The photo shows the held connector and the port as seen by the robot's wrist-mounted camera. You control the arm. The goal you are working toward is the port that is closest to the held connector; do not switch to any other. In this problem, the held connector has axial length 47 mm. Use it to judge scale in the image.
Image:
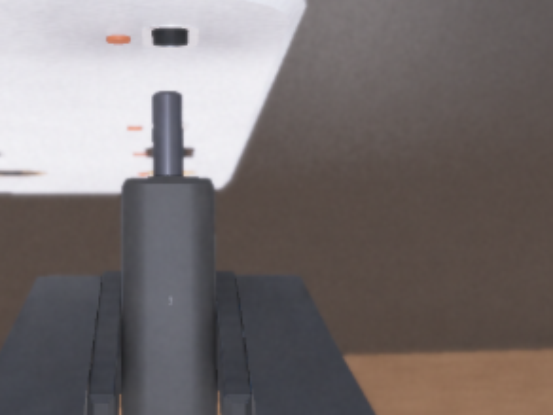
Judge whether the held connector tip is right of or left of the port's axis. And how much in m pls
0.000 m
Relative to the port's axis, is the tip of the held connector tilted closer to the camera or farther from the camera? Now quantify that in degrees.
0 degrees
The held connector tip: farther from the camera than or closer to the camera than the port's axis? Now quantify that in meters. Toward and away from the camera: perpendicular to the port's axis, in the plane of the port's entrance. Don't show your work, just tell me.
0.000 m
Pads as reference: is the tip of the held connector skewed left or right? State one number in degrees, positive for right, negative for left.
0
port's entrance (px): [170, 37]
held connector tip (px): [167, 98]
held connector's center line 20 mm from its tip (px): [169, 345]
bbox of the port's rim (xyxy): [151, 26, 188, 46]
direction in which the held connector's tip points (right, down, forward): [0.00, -0.98, 0.20]
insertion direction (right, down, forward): [0.00, -0.98, 0.19]
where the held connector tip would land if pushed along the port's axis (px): [167, 37]
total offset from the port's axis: 0.000 m
